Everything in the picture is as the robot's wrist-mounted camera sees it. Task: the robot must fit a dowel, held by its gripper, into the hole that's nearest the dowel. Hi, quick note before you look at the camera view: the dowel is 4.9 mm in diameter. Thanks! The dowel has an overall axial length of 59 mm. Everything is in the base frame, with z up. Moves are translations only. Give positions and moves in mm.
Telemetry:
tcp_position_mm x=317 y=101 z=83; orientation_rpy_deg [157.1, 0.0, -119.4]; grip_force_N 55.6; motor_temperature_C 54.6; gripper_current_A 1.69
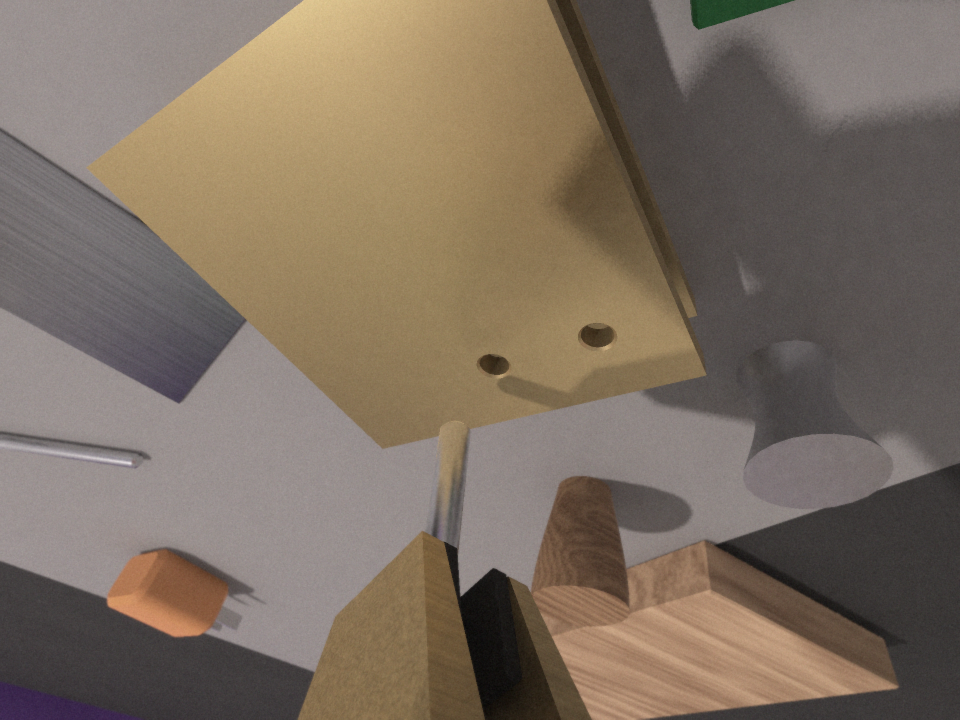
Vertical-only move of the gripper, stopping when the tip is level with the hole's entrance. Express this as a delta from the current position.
x=0 y=0 z=-12
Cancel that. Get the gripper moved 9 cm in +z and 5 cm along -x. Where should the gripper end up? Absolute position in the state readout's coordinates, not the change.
x=267 y=101 z=173
